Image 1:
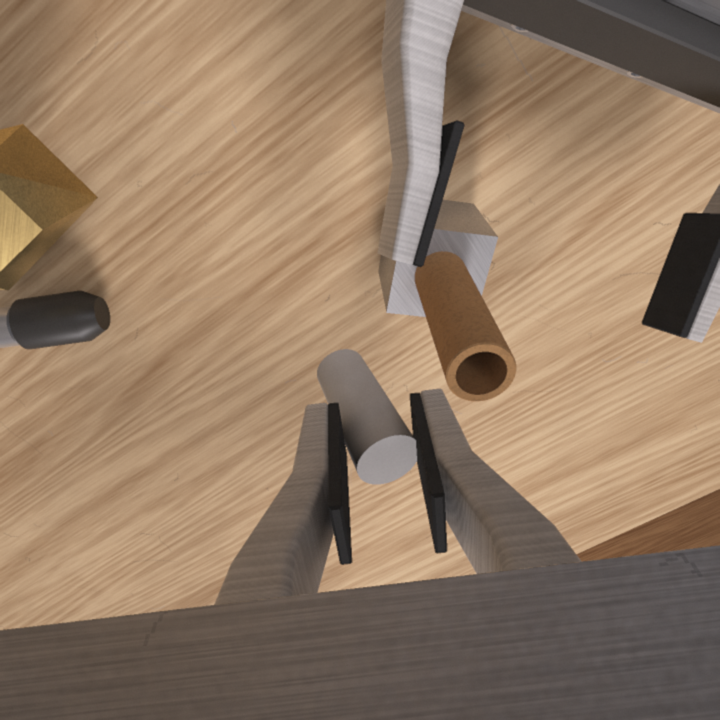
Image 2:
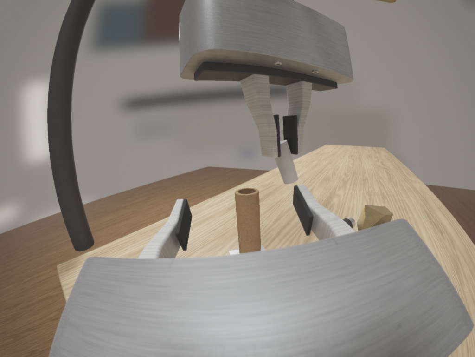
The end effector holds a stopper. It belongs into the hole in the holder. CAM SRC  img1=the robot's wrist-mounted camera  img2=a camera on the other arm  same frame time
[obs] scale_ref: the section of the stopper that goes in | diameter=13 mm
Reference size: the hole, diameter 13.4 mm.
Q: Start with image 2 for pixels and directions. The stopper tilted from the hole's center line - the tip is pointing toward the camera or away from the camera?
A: Away
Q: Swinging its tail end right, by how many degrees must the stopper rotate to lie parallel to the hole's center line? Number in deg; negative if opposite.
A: 17
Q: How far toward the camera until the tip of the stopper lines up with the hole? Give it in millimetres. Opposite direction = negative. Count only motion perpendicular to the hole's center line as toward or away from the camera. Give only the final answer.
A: 12.7
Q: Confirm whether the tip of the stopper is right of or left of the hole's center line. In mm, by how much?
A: Right, 34.3 mm
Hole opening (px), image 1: (481, 373)
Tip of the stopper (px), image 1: (340, 369)
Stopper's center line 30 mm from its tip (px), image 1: (386, 455)
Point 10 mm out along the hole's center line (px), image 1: (491, 396)
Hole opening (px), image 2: (246, 191)
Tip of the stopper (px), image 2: (290, 180)
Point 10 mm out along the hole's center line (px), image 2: (246, 178)
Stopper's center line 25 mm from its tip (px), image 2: (281, 151)
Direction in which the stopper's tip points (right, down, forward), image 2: [0.37, 0.90, 0.23]
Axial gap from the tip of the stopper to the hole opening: 3.6 mm
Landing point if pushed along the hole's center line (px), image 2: (290, 185)
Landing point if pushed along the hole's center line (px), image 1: (340, 361)
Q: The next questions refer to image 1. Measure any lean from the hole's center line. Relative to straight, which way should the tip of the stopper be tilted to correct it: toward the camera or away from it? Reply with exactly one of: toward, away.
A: away
